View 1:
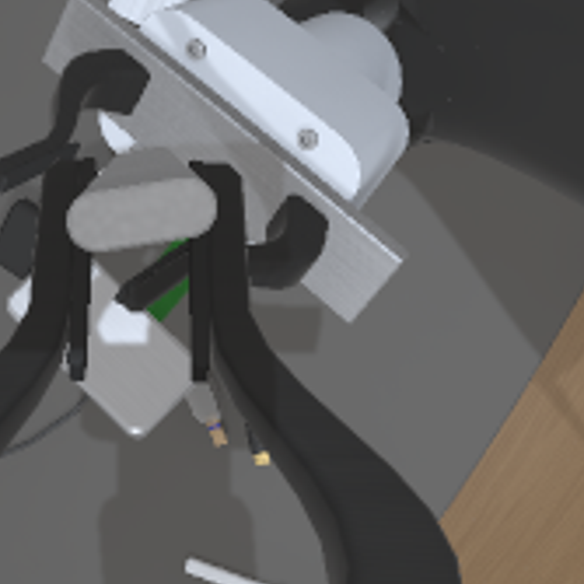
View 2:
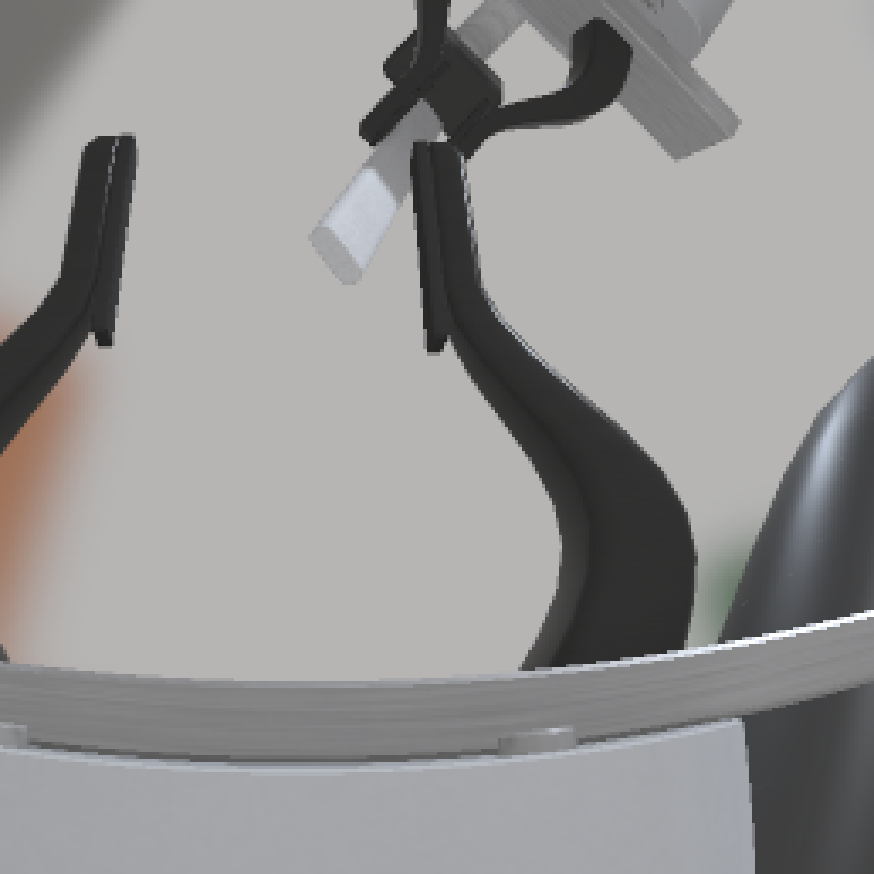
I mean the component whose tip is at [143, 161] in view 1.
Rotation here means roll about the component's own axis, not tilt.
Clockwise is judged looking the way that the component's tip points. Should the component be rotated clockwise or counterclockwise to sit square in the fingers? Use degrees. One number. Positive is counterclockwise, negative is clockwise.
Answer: -10

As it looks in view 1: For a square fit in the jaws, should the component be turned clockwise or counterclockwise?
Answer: Clockwise

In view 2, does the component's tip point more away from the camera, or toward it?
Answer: Toward
